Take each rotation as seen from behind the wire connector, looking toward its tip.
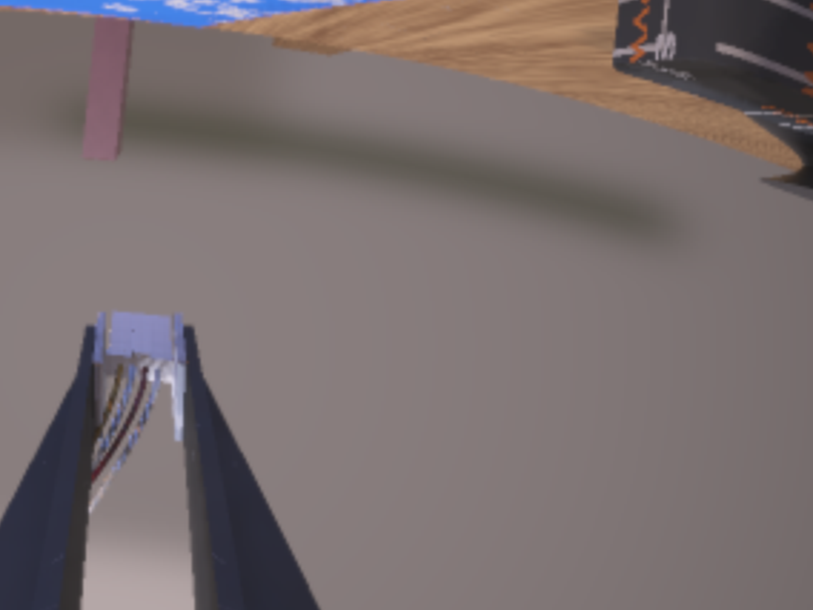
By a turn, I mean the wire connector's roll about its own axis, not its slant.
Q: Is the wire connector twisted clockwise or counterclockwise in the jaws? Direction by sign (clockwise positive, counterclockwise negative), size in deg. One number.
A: 6
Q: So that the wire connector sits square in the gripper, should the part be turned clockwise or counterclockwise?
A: Counterclockwise
